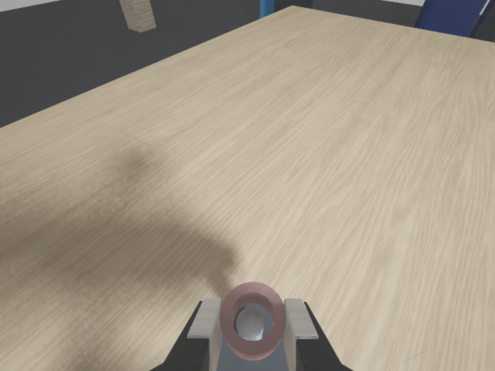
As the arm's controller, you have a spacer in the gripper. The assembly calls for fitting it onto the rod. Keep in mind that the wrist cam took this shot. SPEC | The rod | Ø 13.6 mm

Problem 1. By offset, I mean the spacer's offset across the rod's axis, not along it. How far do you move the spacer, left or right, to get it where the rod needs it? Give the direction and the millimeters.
1 mm left

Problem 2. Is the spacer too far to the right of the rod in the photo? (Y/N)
Y

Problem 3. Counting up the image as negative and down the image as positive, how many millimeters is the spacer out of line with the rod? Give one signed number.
+3 mm

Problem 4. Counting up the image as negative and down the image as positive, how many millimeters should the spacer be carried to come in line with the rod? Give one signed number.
-3 mm

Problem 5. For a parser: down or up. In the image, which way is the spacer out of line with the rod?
down
